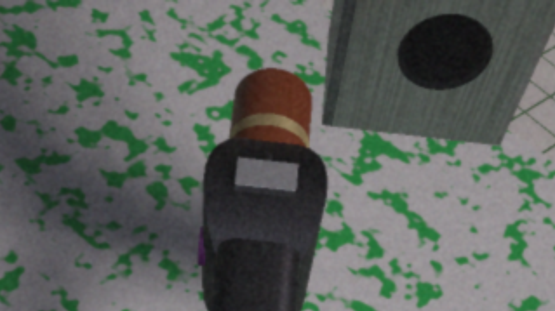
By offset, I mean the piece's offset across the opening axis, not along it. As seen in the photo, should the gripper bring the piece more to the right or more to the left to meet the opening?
It should bring it more to the right.
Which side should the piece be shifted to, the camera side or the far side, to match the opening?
The camera side, 6 mm.
